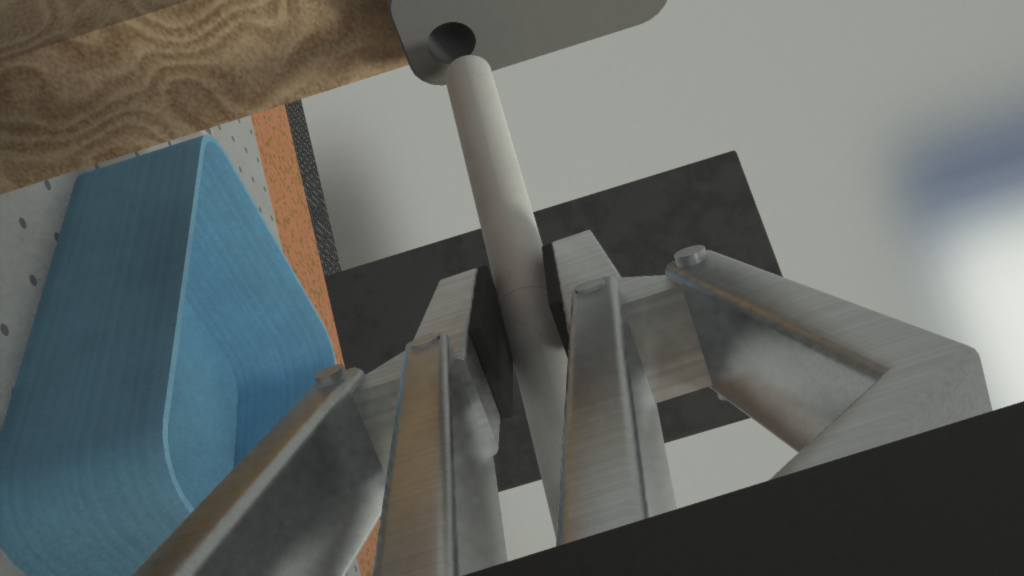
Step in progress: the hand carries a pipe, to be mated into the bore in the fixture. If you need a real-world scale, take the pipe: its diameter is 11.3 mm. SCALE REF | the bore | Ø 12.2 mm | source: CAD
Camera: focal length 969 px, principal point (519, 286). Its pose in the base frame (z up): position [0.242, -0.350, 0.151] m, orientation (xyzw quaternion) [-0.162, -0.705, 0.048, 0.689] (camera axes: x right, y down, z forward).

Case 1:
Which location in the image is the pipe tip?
(468, 74)

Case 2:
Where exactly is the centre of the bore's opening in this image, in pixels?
(451, 43)

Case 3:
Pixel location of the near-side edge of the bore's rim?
(445, 22)

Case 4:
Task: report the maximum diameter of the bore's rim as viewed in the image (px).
50 px

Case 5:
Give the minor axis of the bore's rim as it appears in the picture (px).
41 px

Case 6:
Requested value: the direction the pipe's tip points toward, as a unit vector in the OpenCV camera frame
[-0.20, -0.75, 0.63]

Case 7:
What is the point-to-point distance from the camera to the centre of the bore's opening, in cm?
24.6 cm

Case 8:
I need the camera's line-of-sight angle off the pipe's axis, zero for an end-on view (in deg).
38.0 degrees

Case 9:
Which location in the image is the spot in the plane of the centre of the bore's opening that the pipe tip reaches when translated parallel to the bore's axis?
(461, 49)

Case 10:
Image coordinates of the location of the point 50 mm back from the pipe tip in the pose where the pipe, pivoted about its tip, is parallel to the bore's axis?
(507, 221)

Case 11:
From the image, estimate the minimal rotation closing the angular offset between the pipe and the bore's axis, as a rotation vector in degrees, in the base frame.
[0, 0, 0]

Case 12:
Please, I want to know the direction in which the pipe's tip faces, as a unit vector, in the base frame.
[-0.75, -0.66, 0.00]

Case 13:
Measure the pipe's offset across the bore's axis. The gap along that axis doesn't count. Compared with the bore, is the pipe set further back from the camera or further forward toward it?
Further back

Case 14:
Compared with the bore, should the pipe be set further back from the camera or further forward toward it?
Further forward

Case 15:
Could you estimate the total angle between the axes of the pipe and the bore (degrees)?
0.0 degrees
